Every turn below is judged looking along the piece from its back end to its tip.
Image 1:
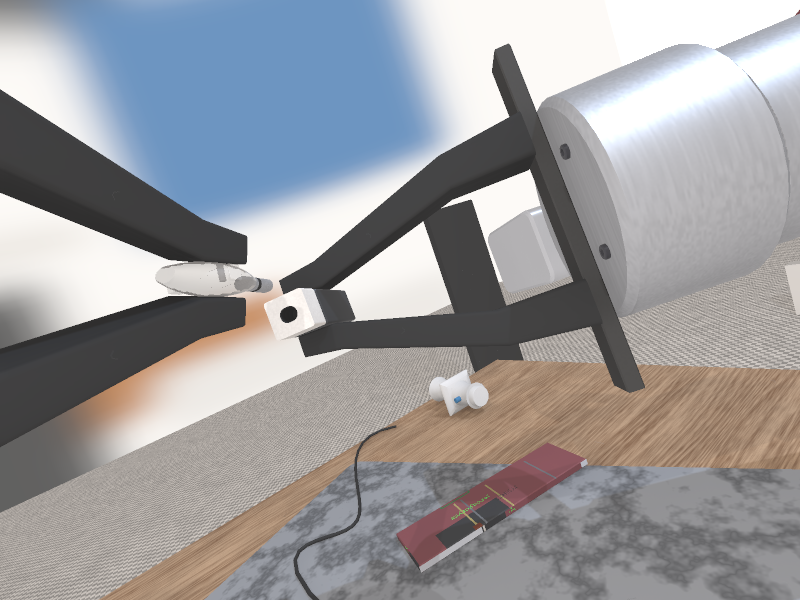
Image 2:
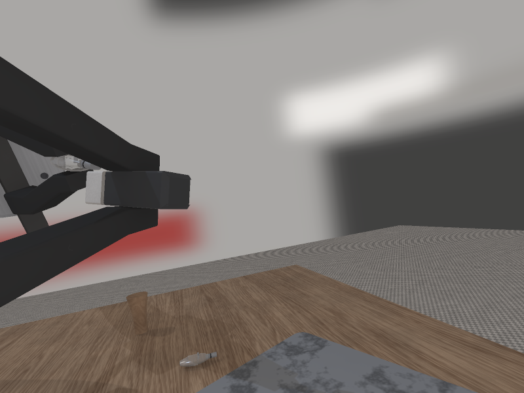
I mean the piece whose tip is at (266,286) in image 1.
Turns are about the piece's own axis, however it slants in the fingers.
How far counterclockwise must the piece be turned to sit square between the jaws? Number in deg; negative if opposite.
-20

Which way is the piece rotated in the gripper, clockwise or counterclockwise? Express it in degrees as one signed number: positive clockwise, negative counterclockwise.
-20
